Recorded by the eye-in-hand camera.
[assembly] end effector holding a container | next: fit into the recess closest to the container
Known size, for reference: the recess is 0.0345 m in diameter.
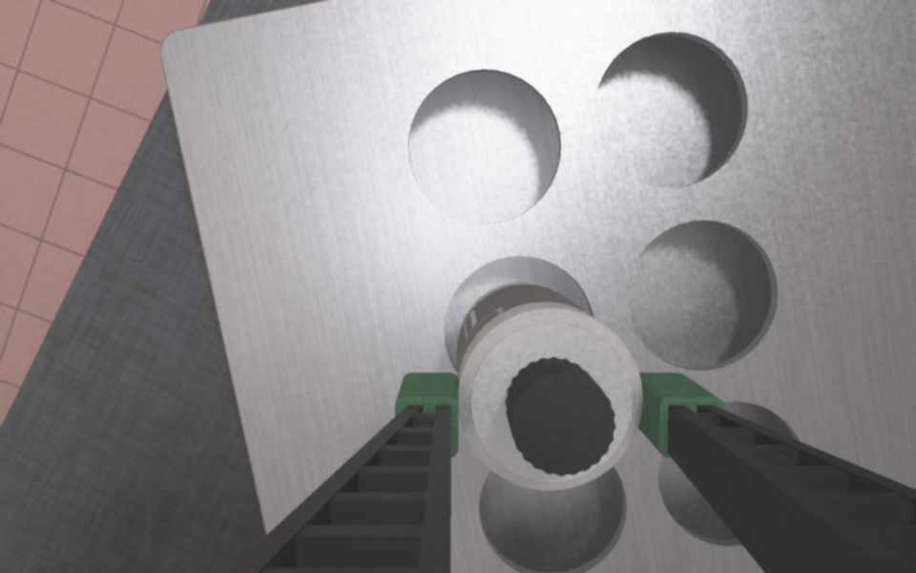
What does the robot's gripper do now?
It's lined up and straight, so guide it straight in.

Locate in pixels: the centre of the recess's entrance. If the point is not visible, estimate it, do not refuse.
(519, 331)

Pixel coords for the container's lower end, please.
(521, 345)

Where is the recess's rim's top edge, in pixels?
(520, 255)

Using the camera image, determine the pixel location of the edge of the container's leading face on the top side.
(521, 290)

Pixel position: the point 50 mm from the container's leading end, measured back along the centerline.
(550, 400)

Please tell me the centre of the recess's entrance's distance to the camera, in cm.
17.9 cm

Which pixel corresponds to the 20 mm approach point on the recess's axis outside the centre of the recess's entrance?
(527, 345)

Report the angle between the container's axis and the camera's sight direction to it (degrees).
11°

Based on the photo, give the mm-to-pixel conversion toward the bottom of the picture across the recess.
4.3

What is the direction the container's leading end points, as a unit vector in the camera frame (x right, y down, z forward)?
[0.00, -0.08, 1.00]

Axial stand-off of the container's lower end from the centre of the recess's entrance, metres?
Hard to tell when looking along the axis: probably 0.008 to 0.027 m. A look from the side would help.

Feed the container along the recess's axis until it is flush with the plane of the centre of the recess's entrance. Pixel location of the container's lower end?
(517, 338)

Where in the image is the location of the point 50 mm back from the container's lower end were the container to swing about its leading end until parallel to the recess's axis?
(550, 400)

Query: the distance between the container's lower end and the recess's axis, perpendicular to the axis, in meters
0.002 m

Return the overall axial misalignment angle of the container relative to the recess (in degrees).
0°
